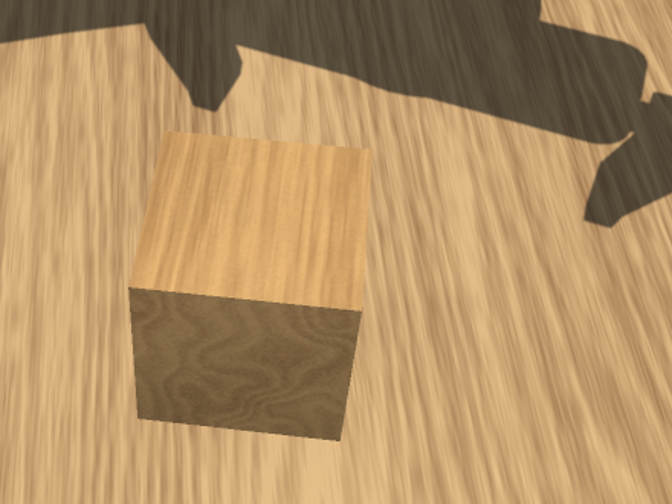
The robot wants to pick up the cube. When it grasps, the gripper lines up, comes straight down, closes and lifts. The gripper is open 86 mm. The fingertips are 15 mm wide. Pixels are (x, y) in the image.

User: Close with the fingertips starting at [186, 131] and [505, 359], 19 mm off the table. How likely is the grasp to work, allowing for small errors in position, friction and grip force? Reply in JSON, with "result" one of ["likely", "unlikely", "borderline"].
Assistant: {"result": "unlikely"}
